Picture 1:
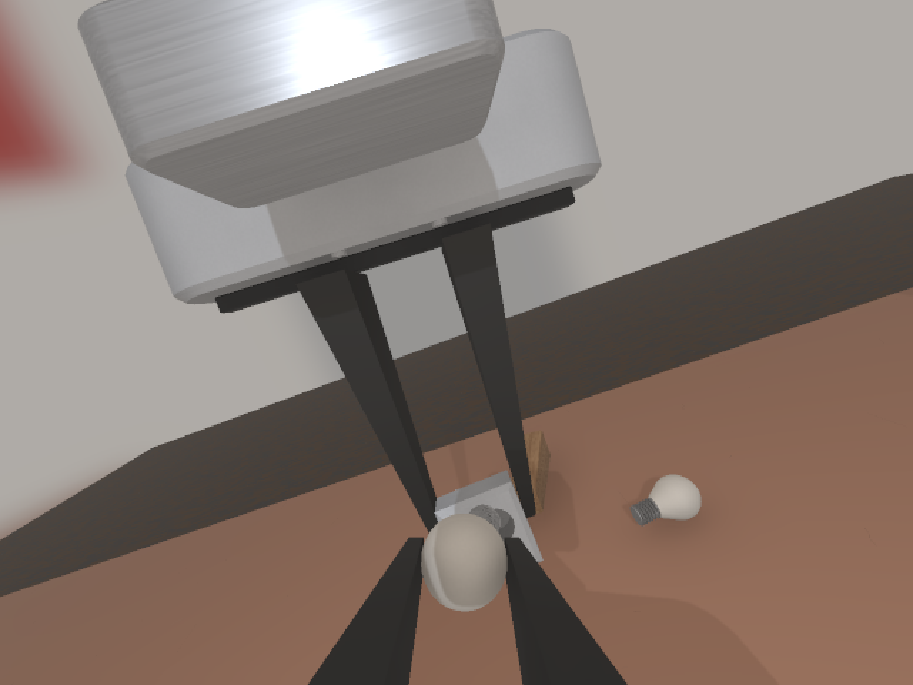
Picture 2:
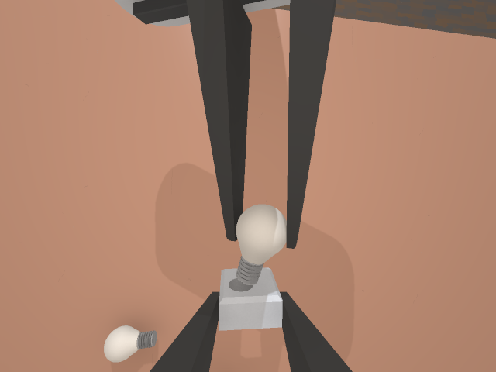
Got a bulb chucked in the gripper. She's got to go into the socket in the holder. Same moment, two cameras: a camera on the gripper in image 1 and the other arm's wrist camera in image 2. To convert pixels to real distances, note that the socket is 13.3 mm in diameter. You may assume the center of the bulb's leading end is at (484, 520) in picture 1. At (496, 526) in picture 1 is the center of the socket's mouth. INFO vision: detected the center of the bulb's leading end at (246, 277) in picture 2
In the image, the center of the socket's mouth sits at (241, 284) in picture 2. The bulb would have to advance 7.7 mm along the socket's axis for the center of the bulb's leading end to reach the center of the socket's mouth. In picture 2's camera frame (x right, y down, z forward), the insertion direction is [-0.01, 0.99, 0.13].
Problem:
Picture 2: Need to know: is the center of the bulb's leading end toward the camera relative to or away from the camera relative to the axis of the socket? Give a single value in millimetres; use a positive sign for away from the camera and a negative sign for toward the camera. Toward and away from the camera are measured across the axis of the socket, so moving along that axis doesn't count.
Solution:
-6.9
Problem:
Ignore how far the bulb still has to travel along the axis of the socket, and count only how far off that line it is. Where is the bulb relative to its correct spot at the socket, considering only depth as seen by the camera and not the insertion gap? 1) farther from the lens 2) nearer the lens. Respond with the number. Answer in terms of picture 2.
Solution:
2
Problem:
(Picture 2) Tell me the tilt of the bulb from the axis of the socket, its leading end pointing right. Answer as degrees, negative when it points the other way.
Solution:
-15.5
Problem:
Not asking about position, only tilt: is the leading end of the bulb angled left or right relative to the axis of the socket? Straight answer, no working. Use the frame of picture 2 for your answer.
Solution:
left
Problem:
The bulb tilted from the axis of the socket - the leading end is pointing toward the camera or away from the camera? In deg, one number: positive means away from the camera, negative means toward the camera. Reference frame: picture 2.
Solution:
5.2
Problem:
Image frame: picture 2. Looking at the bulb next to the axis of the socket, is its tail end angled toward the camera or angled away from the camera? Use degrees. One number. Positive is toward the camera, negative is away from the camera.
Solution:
5.2
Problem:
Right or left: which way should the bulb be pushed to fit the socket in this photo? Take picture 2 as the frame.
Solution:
It should be pushed to the left.
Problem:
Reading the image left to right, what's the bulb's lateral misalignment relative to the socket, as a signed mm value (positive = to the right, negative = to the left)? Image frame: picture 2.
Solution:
+2.9 mm
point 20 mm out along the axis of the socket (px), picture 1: (502, 555)
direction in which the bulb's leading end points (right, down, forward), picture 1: [0.29, 0.00, 0.96]
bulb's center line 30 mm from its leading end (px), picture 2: (264, 224)
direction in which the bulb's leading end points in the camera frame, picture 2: [-0.28, 0.94, 0.20]
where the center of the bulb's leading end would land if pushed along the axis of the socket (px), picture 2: (246, 291)
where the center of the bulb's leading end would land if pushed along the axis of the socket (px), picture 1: (483, 511)
